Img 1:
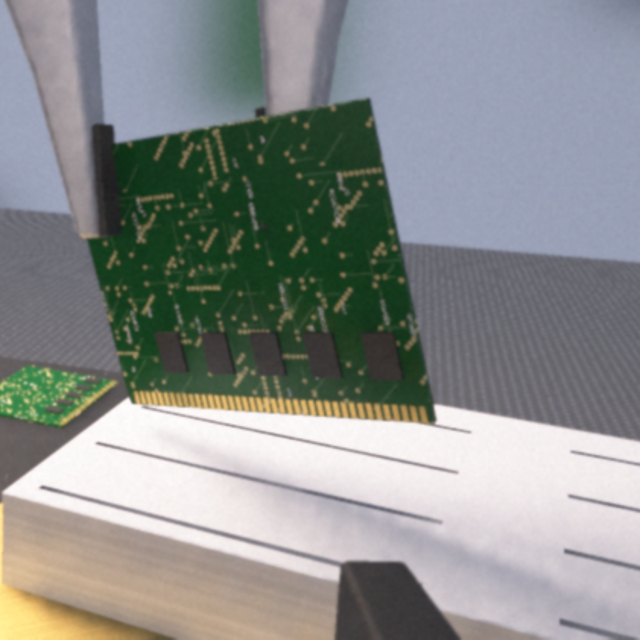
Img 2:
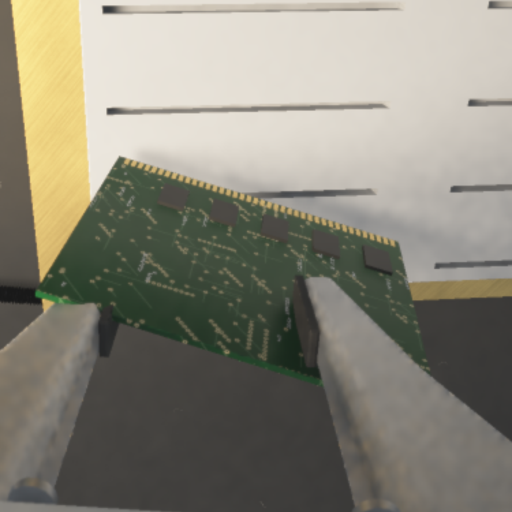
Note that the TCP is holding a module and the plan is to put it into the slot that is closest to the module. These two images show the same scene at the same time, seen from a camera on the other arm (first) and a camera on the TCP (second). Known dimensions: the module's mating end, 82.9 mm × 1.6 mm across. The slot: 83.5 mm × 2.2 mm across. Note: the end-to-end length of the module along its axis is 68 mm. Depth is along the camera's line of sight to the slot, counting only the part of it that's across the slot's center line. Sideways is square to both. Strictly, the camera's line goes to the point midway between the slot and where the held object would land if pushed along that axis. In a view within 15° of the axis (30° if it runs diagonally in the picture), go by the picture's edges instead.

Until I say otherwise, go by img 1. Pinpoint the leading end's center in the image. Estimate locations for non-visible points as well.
(265, 412)
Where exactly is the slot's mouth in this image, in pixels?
(255, 479)
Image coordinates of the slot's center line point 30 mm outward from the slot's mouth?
(262, 356)
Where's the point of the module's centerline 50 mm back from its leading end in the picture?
(216, 206)
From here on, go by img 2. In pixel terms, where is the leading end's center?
(257, 200)
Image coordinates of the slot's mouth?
(245, 195)
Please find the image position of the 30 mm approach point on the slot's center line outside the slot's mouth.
(266, 236)
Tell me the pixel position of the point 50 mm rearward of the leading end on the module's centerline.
(242, 302)
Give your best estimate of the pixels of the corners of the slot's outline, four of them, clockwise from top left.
(115, 196), (373, 188), (372, 195), (115, 203)
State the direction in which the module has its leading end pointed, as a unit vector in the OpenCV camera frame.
[0.19, -0.52, 0.83]
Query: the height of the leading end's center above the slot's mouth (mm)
15 mm
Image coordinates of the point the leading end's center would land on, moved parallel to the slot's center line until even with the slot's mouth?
(247, 182)
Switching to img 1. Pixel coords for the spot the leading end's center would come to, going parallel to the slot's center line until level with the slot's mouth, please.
(261, 472)
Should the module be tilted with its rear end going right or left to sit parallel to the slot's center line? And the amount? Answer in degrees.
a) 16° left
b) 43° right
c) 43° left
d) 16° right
d
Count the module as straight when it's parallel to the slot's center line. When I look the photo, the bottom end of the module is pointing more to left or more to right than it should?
right
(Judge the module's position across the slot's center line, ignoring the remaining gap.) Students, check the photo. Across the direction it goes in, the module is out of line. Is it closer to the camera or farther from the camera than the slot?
Farther
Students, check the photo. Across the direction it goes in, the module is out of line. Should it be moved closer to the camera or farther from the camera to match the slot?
Closer
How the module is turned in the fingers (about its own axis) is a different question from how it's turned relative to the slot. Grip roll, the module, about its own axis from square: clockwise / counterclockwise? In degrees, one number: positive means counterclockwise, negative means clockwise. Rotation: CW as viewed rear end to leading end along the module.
-14
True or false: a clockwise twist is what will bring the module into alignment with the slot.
False
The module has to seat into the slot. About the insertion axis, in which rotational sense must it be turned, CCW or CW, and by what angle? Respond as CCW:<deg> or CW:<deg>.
CCW:14
